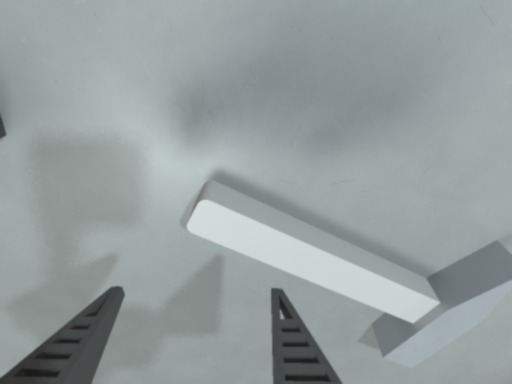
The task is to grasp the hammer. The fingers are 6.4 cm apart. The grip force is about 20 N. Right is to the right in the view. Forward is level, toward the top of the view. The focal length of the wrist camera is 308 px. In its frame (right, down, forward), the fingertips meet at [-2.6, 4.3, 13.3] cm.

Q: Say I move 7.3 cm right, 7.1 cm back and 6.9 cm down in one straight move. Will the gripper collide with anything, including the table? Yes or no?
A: Yes

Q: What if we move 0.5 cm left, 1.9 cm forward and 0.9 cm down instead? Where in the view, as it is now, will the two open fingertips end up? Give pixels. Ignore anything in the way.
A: [109, 242] and [259, 244]

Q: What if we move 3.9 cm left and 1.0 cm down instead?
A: [48, 271] and [186, 273]

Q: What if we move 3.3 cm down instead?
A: [147, 240] and [269, 241]

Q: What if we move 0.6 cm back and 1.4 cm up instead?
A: [113, 327] and [271, 329]
